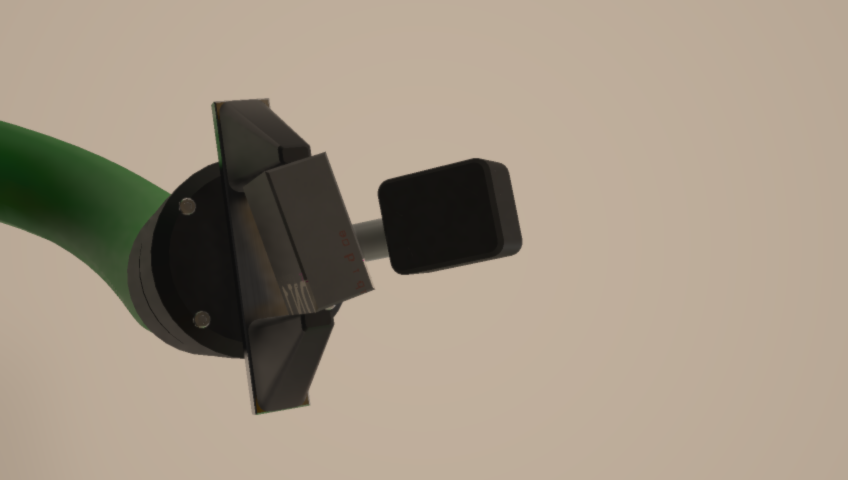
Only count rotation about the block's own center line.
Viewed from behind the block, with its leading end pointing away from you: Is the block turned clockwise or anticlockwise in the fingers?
Clockwise
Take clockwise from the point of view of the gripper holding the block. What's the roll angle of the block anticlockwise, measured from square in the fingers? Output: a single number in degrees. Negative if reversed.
-13
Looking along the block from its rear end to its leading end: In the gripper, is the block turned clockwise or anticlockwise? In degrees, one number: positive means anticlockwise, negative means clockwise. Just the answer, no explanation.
-13
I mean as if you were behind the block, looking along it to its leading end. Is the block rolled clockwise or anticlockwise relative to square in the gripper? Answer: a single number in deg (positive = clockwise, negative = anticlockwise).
13
